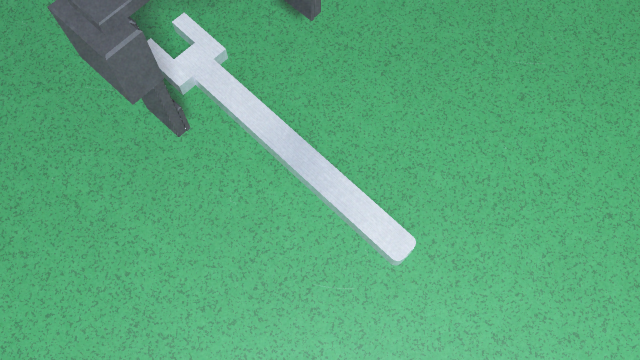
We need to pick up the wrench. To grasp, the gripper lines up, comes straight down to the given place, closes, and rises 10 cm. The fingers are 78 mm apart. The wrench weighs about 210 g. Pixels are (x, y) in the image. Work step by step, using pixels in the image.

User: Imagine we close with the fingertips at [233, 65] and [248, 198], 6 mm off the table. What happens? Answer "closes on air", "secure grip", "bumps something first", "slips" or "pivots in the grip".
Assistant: Way in: a finger hits the wrench at [215, 61].
Answer: bumps something first
